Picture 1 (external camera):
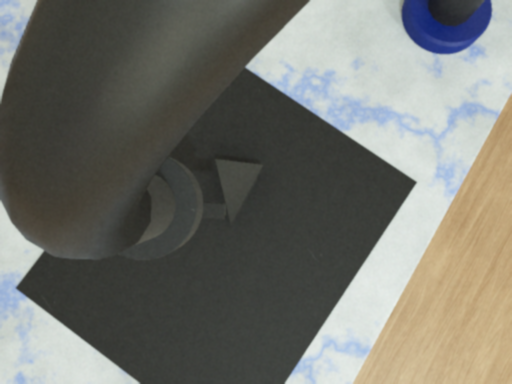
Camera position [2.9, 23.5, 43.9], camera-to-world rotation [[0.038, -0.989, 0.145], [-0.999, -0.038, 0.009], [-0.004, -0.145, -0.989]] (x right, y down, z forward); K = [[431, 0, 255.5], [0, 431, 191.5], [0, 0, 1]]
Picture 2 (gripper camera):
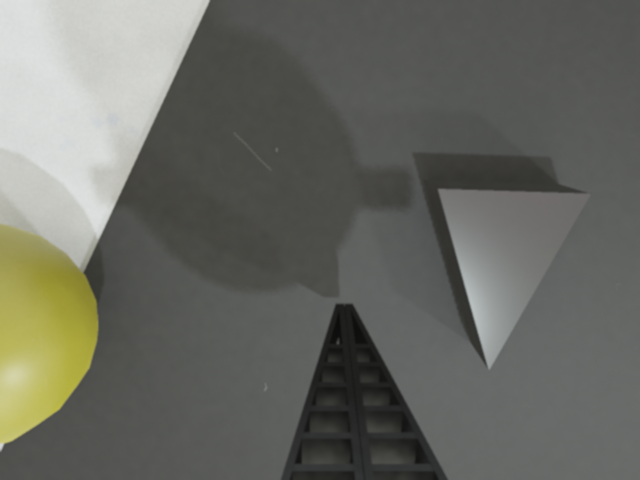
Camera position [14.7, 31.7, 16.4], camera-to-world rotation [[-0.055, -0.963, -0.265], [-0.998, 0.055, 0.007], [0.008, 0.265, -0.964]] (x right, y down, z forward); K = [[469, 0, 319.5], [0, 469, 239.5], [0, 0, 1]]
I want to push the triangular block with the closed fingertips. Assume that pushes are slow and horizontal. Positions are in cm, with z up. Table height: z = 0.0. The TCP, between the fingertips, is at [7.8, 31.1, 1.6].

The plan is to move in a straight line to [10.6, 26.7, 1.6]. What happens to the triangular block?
It slides, and turns clockwise by about 20° (seen from above).

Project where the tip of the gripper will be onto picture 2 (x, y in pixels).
[475, 231]

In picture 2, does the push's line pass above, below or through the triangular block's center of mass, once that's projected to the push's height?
Above it
